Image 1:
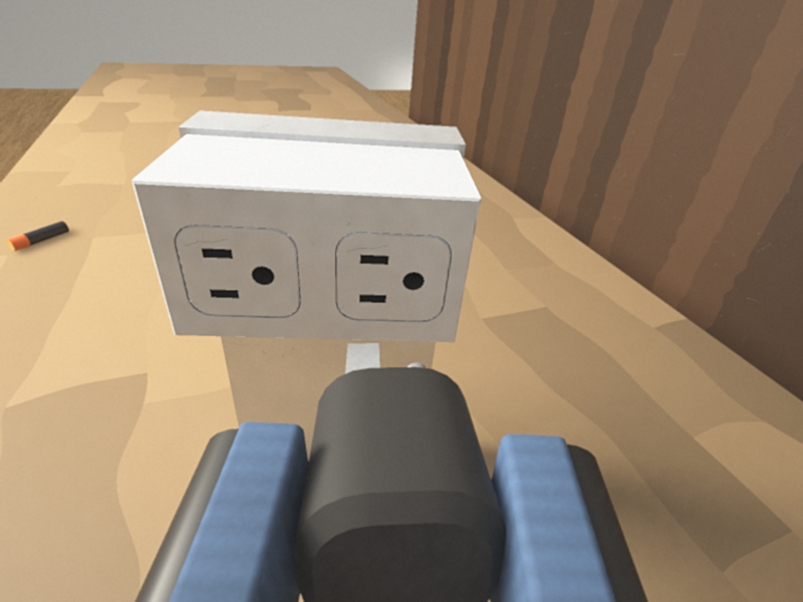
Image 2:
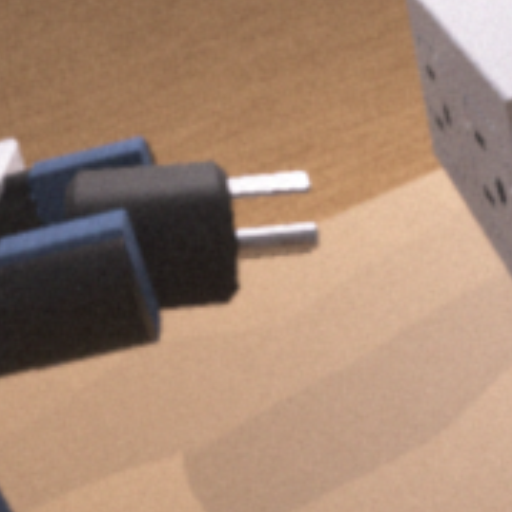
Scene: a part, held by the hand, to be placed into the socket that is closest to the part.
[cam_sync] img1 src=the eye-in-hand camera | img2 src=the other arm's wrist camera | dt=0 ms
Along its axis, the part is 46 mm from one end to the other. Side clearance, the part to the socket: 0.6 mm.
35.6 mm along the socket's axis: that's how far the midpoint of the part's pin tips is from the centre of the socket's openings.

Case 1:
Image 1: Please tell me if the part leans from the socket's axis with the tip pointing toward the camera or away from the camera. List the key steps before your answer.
Tip at x=388, y=371
30 mm back along its center line: x=395, y=479
If it were straight, that would be at x=392, y=505
The difference has a component of 21.9 px toward the camera
At about 3.7 px/mm, that's 21.9 / 3.7 = 5.9 mm
Its tail end leans asin(5.9 / 30) = 11° that way, so its tip points away from the camera
So: away
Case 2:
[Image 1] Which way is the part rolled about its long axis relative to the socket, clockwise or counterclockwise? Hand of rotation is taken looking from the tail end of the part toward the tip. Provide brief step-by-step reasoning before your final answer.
Across its tip, its midline runs from x=349, y=372 to x=426, y=370
Matched to the socket, that would run from x=349, y=370 to x=426, y=372
So it's rolled about 3° counterclockwise
So: counterclockwise
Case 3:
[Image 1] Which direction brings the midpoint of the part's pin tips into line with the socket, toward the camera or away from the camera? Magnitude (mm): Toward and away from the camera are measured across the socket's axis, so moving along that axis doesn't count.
away, 0.1 mm
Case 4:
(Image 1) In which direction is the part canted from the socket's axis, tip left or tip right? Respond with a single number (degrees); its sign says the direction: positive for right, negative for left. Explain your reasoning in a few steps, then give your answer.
Tip at x=388, y=371
30 mm back along its center line: x=395, y=479
If it were straight, that would be at x=392, y=505
The difference has a component of 4.5 px right
At about 6.47 px/mm, that's 4.5 / 6.47 = 0.7 mm
Its tail end leans asin(0.7 / 30) = 1° that way, so its tip points left
So: -1
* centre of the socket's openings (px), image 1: x=392, y=280
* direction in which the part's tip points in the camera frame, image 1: [-0.06, -0.41, 0.91]
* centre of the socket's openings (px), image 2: x=492, y=179
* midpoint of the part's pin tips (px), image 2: x=312, y=223
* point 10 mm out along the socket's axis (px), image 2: x=442, y=192
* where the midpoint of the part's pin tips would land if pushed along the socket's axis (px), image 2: x=489, y=175
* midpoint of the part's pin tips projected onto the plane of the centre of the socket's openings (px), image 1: x=385, y=280
